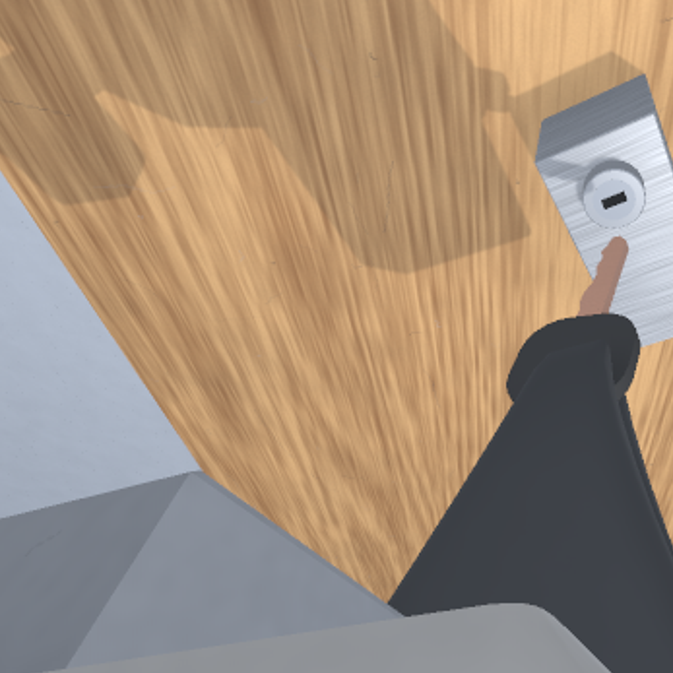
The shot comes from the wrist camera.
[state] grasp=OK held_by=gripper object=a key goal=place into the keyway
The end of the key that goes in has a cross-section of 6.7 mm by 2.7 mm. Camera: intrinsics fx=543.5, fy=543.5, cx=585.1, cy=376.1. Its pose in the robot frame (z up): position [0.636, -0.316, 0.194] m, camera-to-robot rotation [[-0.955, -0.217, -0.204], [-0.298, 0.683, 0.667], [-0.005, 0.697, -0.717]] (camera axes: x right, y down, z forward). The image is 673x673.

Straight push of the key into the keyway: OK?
No. Swing the key's tail end 13.6° to the right, pivoting on its tip. Twist it 4.2° anticlockwise, as seen from its tail end. Then slide it straight in.

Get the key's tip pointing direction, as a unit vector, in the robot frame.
[-0.21, -0.11, -0.97]

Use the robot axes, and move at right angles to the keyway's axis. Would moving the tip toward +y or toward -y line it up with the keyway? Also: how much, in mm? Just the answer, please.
0.1 mm +y

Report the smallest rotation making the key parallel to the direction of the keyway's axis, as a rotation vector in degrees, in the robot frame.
[6, -12, 0]

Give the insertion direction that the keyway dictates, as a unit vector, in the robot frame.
[0.00, 0.00, -1.00]

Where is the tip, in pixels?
(617, 240)

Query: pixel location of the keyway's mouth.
(614, 200)

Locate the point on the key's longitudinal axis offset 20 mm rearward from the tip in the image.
(601, 286)

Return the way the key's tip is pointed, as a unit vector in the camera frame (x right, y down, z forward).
[0.24, -0.71, 0.66]

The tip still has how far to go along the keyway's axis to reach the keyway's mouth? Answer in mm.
23.3 mm

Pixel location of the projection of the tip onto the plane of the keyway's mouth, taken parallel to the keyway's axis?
(614, 200)

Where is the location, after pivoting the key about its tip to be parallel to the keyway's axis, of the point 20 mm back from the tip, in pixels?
(620, 284)
